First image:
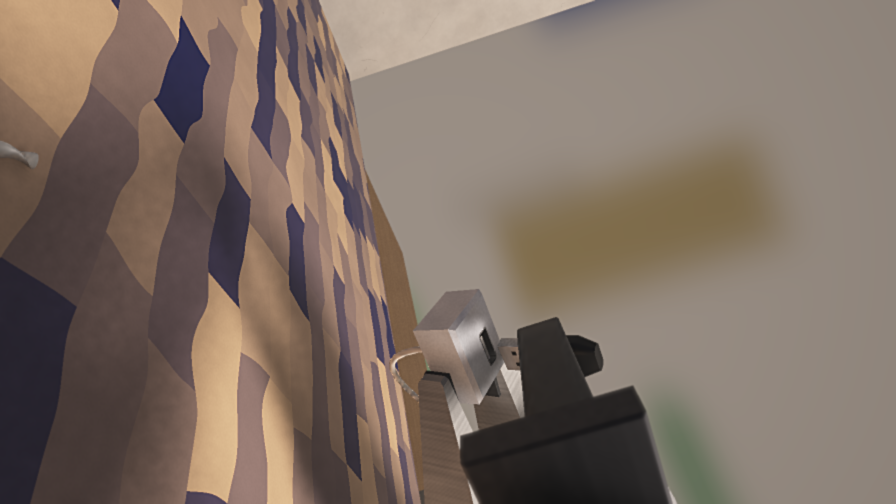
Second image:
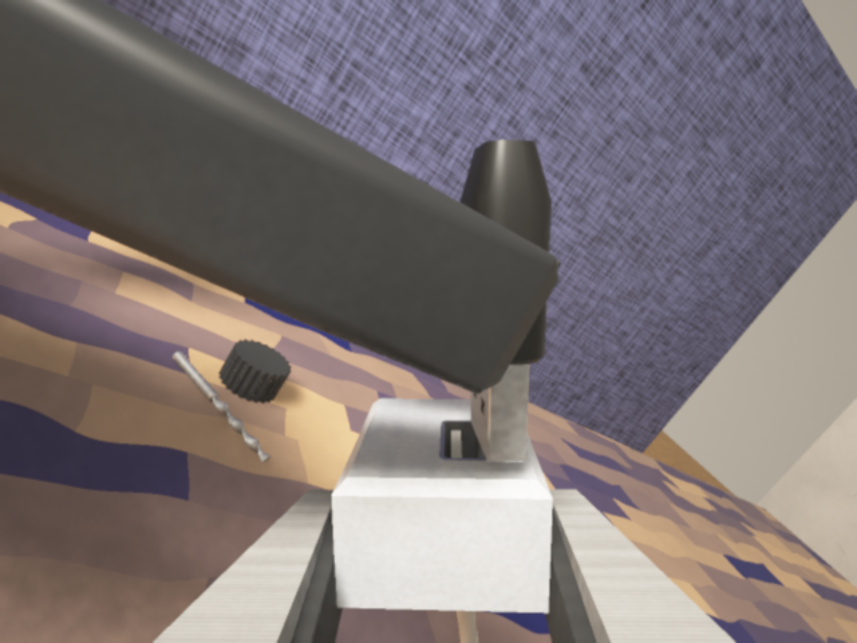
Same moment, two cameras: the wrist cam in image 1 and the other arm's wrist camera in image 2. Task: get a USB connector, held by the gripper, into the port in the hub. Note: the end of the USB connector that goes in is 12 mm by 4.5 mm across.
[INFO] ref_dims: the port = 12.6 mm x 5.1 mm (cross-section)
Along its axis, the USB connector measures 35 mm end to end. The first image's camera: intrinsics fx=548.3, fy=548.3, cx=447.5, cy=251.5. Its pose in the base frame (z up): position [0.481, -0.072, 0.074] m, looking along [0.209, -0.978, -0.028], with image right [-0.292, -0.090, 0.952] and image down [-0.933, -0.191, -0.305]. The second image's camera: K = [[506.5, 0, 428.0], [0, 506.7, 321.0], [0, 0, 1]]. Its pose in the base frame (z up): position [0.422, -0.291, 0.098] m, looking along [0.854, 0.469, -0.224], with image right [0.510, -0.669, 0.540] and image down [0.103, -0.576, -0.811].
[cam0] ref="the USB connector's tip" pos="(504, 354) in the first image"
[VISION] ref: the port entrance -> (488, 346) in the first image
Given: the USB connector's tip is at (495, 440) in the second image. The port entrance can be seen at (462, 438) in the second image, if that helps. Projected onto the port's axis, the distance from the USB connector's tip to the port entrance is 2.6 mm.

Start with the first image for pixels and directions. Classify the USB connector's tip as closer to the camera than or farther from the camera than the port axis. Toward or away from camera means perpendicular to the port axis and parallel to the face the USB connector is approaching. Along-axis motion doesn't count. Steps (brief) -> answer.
The first image: tip at (504, 354), port at (488, 346)
The second image: tip at (495, 440), port at (462, 438)
Let g be the gap along the axis, d the offset away from the first image's camera, and s the offset downward in the first image
s ≈ 2.8 mm
In the first image it looks 5.8 mm out along the axis: 0.86 g + 0.5 d = 5.8
In the second image it looks 4.1 mm across the axis (right is positive): 0.82 d - 0.58 s = 4.1
Solving: g = 2.7 mm, d = 7.0 mm
So: Farther
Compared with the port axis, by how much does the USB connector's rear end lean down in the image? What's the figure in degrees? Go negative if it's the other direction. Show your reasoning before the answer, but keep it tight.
Tip at (504, 354)
30 mm back along its center line: (584, 356)
If it were straight, that would be at (583, 353)
The difference has a component of 3.0 px down in the image
At about 3.05 px/mm, that's 3.0 / 3.05 = 1.0 mm
Its rear end leans asin(1.0 / 30) = 2° that way, so its tip points up in the image
So: 2
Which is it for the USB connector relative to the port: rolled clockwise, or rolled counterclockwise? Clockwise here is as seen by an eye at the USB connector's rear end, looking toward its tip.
Counterclockwise
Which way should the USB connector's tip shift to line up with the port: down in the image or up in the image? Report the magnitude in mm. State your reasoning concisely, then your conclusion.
Tip at (504, 354), port at (488, 346)
Gap along the axis ≈ 2.6 mm
Pushed straight in, it lands at (497, 354)
Its miss has a component of 7.8 px down in the image
Scale that way ≈ 2.81 px/mm
Offset = 7.8 / 2.81 = 2.8 mm
So: Up, 2.8 mm
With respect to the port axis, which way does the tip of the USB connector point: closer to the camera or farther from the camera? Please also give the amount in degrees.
Closer, 2°
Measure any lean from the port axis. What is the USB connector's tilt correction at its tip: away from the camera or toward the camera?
The tip needs 2° away from the camera.
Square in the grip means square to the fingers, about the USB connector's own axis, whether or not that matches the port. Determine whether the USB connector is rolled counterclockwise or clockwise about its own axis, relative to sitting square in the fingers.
Counterclockwise
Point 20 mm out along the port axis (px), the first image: (539, 345)
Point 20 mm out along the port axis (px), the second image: (463, 295)
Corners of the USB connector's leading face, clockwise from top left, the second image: (470, 421), (502, 419), (526, 462), (487, 464)
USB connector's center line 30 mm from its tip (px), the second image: (501, 192)
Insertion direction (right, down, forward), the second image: [0.01, 0.98, 0.18]
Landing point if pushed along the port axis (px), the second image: (495, 459)
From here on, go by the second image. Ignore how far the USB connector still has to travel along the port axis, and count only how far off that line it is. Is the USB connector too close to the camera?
Yes.
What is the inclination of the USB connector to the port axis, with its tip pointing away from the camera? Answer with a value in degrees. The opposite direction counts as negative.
2
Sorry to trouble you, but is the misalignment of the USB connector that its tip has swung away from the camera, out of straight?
Yes
